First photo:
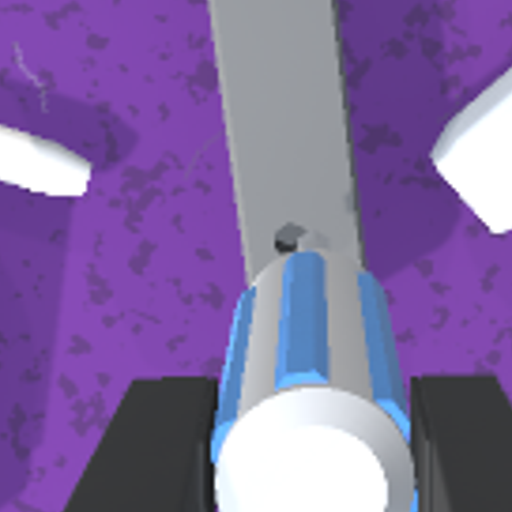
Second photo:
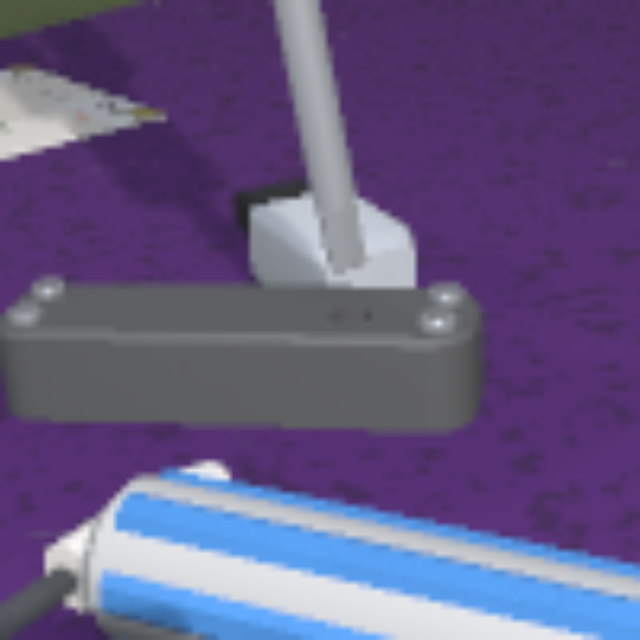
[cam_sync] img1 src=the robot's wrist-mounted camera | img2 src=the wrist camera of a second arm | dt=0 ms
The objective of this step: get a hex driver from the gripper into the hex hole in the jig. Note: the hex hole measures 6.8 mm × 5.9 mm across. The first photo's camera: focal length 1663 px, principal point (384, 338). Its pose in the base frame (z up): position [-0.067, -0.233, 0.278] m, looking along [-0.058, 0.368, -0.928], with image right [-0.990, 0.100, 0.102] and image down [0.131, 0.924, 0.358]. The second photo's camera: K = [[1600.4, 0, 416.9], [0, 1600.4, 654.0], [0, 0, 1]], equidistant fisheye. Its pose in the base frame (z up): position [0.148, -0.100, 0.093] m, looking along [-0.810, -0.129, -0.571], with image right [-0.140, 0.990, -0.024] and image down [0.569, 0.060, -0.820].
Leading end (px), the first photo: (313, 247)
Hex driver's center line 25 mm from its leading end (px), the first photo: (313, 277)
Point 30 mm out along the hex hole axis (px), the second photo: (340, 123)
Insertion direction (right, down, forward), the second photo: [0.02, 0.82, 0.57]
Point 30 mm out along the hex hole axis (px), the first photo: (301, 298)
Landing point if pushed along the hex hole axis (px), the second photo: (349, 306)
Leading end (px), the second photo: (347, 264)
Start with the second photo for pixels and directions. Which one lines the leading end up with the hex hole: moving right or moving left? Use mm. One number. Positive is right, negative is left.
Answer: 0
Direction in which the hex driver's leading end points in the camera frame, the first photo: [-0.04, -0.24, 0.97]
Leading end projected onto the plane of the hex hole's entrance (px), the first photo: (311, 235)
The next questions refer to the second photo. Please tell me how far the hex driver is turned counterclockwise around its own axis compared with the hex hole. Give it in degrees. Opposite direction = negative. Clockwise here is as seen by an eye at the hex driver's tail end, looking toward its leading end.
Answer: -6.5
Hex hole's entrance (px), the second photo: (349, 315)
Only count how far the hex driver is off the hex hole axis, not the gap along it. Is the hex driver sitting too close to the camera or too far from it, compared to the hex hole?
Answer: Too far
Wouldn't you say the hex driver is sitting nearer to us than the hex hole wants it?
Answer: No
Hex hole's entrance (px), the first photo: (291, 240)
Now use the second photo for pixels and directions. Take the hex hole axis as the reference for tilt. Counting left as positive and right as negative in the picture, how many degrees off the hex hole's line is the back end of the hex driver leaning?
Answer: 7.7°
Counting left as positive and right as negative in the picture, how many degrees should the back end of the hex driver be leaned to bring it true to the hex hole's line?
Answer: -7.7°
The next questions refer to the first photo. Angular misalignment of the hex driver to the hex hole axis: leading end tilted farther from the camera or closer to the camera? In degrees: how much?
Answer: 7.5 degrees farther
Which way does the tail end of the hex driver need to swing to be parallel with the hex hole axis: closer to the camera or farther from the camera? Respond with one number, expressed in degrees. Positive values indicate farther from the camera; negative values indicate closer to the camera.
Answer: +7.5
